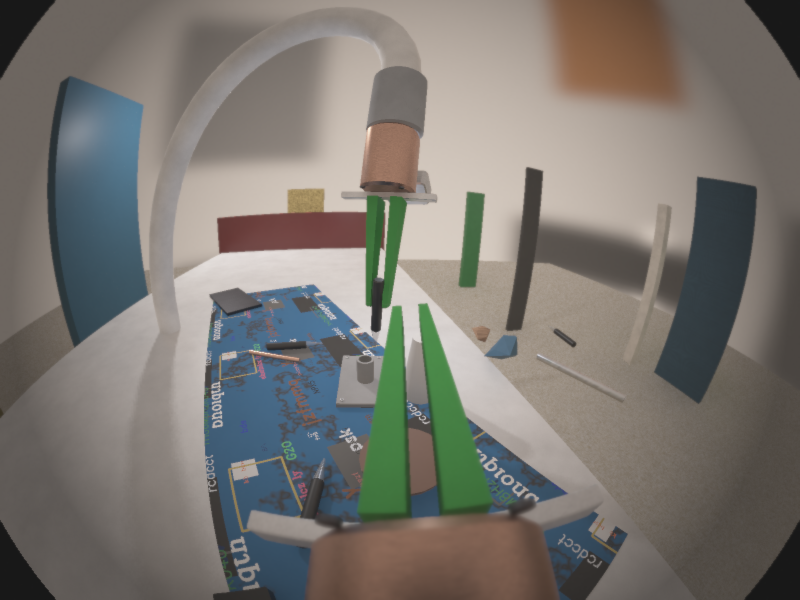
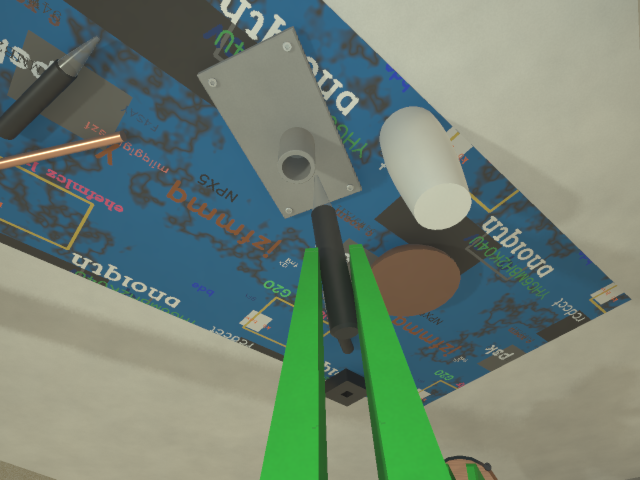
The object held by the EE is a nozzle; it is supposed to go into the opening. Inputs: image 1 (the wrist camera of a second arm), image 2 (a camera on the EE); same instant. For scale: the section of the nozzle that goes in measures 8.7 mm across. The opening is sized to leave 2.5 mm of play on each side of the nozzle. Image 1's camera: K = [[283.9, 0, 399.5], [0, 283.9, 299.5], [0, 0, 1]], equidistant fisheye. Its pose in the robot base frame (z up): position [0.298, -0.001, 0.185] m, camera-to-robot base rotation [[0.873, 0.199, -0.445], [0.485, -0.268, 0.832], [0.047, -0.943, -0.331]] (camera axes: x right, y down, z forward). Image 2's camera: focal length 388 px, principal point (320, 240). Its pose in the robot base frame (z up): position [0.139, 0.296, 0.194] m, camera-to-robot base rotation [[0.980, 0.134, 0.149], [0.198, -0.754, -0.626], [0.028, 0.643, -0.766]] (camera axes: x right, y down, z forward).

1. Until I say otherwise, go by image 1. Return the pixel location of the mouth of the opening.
(365, 358)

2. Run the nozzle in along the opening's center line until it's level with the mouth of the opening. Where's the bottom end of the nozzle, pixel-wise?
(374, 359)

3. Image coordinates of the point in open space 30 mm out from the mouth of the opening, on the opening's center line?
(365, 333)

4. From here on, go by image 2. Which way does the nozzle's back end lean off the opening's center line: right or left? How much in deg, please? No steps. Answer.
6° right

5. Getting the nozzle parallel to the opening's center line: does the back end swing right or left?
Left

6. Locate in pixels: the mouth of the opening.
(296, 167)

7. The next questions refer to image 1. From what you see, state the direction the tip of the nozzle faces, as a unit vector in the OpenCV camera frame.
[-0.09, 0.86, 0.50]

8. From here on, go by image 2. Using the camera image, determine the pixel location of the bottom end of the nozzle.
(316, 176)

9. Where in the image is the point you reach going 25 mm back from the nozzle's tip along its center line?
(323, 216)

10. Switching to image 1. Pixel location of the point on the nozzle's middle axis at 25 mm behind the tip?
(375, 327)

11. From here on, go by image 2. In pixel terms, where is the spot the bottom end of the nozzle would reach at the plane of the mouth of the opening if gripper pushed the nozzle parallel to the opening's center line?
(315, 161)

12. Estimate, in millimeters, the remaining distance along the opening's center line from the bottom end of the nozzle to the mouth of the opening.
14 mm

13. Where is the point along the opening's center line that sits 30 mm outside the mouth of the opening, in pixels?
(295, 204)

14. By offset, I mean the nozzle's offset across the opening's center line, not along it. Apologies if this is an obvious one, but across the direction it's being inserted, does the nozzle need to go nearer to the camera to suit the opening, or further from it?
further

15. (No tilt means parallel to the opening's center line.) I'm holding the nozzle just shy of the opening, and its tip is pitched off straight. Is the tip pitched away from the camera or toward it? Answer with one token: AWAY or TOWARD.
TOWARD

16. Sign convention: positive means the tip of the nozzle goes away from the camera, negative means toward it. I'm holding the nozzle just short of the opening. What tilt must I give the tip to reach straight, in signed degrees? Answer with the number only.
9

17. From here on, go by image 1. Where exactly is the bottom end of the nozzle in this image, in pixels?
(374, 347)

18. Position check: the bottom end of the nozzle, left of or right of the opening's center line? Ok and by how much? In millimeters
10 mm right

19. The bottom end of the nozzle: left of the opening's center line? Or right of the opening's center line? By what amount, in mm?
10 mm right
